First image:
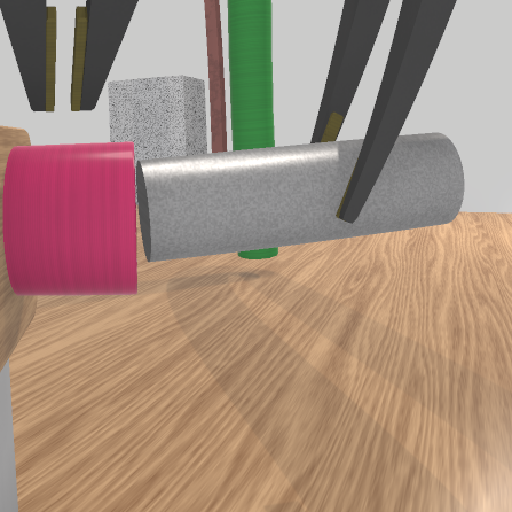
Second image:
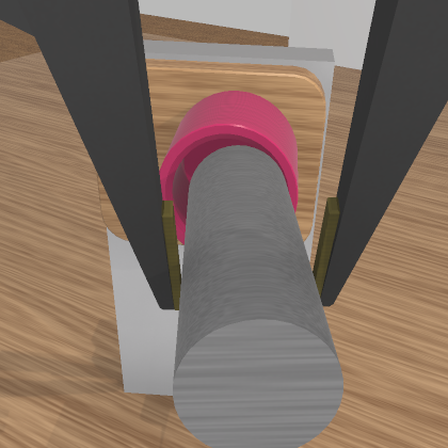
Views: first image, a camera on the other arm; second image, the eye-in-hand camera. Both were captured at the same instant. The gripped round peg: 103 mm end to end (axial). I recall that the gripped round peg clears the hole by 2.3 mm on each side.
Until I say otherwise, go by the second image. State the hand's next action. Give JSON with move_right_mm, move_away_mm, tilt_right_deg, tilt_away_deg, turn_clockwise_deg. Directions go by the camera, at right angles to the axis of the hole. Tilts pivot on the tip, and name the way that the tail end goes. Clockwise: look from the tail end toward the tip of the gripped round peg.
{"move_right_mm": -3.3, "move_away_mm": 2.2, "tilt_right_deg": -5, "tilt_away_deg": 5, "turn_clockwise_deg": 0}
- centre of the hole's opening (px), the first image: (136, 218)
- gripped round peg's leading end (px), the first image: (143, 211)
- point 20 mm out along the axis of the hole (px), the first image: (203, 216)
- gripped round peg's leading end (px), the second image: (237, 196)
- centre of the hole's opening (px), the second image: (226, 197)
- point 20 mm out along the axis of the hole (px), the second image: (221, 225)
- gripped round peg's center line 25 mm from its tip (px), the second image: (240, 227)
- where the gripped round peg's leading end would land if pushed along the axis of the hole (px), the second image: (238, 193)
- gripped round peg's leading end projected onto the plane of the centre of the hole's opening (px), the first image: (135, 211)
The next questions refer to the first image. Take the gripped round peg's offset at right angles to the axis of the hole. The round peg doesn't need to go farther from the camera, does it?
No, it doesn't.
